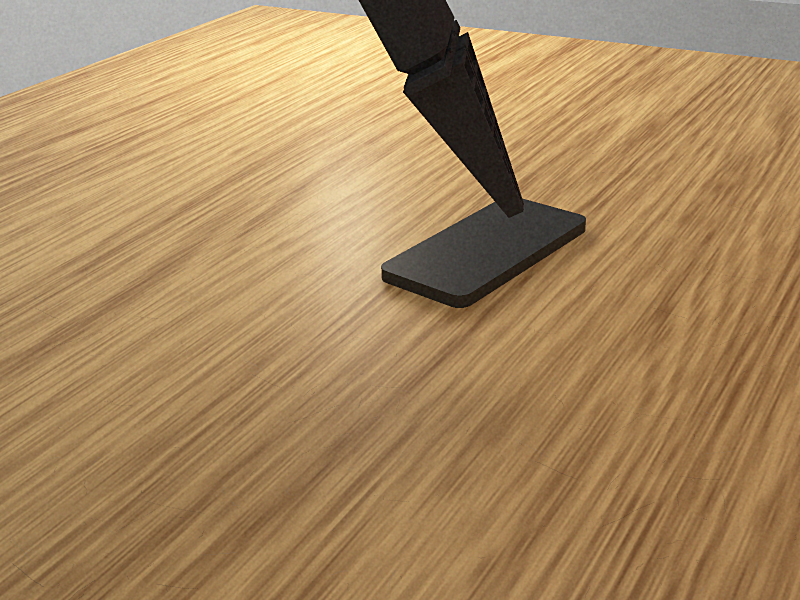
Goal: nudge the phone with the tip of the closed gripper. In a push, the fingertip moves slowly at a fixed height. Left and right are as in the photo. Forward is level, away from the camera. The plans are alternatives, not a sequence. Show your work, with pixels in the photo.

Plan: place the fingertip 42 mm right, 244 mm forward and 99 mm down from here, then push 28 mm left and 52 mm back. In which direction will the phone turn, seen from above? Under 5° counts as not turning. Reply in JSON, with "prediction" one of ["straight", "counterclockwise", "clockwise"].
Center of mass: (487, 247)
Path: (537, 199) to (509, 226)
The line of the push goes through the center of mass.
That leaves almost no lever to turn it.
Answer: {"prediction": "straight"}

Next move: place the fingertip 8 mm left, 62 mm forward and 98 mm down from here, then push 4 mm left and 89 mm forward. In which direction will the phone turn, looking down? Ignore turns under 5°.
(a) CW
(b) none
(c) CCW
Center of mass: (487, 247)
Path: (492, 308) to (477, 250)
Looking along the push, its line passes 8 mm left of the center of mass.
Pushing on the left turns it clockwise.
Answer: a

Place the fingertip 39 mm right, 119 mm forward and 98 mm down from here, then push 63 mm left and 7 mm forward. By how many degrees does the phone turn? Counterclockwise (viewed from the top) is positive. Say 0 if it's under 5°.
Center of mass: (487, 247)
Path: (552, 267) to (463, 265)
Looking along the push, its line passes 32 mm left of the center of mass.
Pushing on the left turns it clockwise.
Answer: -28
